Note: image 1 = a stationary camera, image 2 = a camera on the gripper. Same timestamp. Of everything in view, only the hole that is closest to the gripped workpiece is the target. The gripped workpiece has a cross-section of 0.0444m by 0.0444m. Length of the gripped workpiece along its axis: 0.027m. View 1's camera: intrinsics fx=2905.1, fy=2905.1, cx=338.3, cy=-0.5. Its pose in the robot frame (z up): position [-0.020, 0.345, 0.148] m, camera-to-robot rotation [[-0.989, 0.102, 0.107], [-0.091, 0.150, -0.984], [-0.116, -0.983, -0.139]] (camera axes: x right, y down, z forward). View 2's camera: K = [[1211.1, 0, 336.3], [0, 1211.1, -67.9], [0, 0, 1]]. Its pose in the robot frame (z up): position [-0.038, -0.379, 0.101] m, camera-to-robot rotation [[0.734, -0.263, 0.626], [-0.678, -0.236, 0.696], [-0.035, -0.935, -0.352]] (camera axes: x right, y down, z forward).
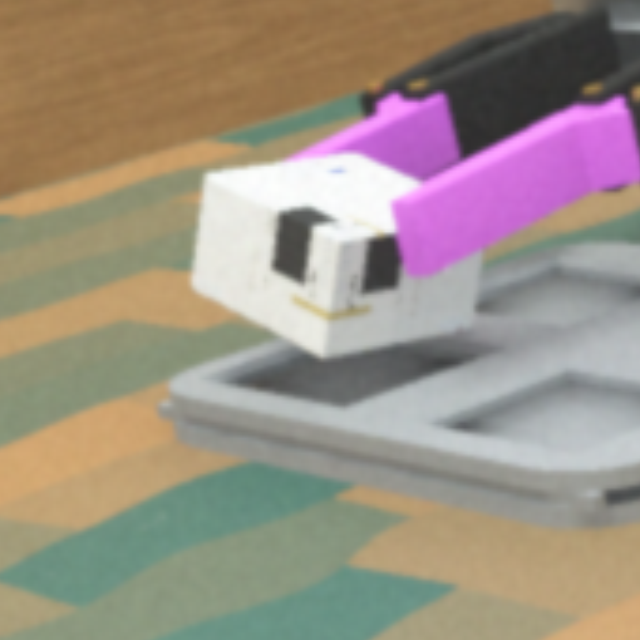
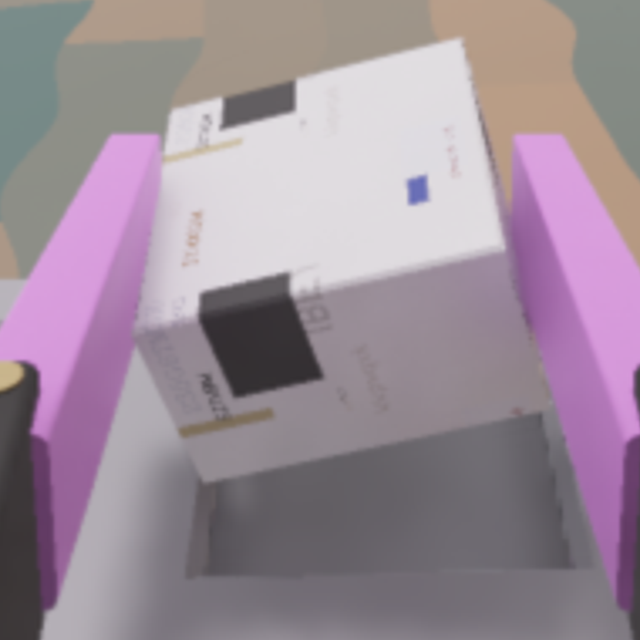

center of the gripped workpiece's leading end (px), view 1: (331, 309)
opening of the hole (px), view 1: (351, 363)
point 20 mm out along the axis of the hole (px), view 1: (341, 276)
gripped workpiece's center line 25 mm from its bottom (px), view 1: (346, 202)
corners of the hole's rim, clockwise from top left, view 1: (209, 377), (358, 326), (495, 349), (344, 404)
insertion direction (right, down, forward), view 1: [0.12, 0.98, 0.14]
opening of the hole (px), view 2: (382, 424)
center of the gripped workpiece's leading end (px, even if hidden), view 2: (368, 317)
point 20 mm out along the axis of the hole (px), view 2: (378, 305)
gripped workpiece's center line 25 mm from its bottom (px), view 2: (318, 180)
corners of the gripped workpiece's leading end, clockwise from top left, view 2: (231, 246), (499, 182), (547, 409), (209, 481)
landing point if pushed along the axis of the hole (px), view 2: (371, 397)
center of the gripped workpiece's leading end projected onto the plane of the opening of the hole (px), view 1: (338, 370)

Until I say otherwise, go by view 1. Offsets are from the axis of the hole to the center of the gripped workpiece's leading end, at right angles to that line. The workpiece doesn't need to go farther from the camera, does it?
Yes, it does.

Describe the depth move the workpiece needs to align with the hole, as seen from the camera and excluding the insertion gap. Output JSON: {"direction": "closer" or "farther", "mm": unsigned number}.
{"direction": "farther", "mm": 4.5}

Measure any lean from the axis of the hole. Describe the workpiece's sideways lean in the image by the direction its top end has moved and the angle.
Right, 14°

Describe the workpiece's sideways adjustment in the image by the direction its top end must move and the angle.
Left, 14°

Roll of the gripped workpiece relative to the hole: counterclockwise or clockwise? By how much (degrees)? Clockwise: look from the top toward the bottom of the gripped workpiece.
0°

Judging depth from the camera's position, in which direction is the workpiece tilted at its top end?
Toward the camera's position
